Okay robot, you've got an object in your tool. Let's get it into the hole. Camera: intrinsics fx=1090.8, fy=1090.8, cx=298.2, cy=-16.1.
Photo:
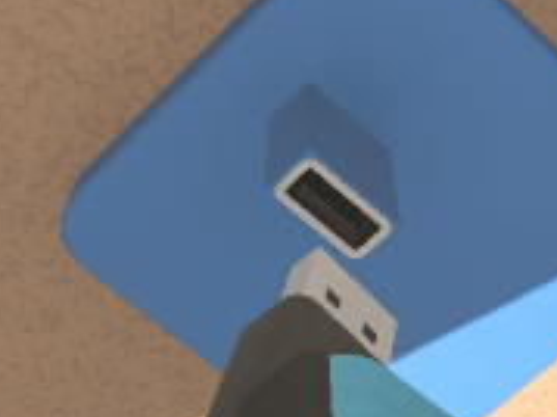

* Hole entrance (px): x=333, y=209
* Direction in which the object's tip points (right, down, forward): [0.20, -0.33, 0.92]
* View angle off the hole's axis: 31.4°
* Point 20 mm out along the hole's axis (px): x=337, y=312
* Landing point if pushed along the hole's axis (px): x=340, y=213

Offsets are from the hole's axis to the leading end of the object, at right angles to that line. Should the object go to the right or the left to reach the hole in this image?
The left

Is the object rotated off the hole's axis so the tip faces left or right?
Right

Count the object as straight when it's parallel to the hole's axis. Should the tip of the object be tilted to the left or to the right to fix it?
The tip should be tilted to the left.

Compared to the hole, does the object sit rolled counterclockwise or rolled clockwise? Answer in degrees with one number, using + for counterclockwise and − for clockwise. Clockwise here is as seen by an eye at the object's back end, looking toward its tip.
-0.8

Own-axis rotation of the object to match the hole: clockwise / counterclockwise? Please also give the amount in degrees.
Counterclockwise, 0.8°

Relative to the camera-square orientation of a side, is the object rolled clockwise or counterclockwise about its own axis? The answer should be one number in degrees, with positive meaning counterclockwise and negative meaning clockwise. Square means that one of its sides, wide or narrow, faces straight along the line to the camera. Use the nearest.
-32.4
